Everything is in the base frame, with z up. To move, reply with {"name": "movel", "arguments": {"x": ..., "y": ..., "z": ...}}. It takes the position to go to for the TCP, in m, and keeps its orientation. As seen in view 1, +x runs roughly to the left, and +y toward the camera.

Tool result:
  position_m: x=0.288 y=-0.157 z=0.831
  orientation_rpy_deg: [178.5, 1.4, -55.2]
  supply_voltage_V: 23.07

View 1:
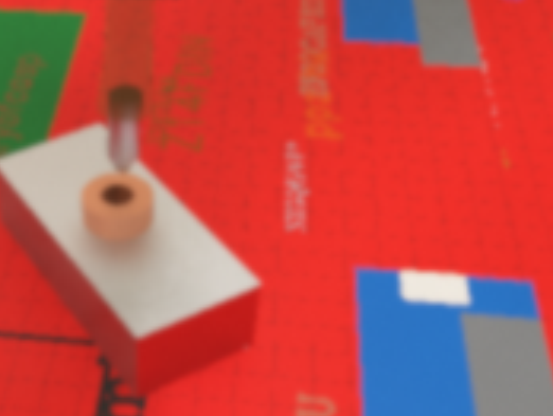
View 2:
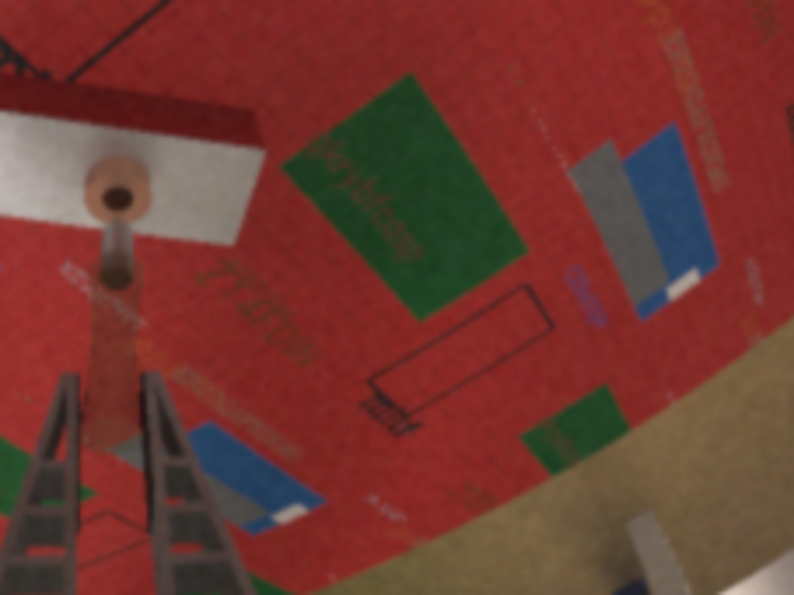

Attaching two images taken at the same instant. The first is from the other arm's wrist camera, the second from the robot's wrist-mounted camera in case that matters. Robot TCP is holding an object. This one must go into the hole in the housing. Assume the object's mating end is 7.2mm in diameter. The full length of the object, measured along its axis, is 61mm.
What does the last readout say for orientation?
[178.5, 1.4, -55.2]
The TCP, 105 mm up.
{"name": "movel", "arguments": {"x": 0.288, "y": -0.157, "z": 0.936}}
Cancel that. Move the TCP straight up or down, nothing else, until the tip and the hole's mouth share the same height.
{"name": "movel", "arguments": {"x": 0.288, "y": -0.157, "z": 0.824}}
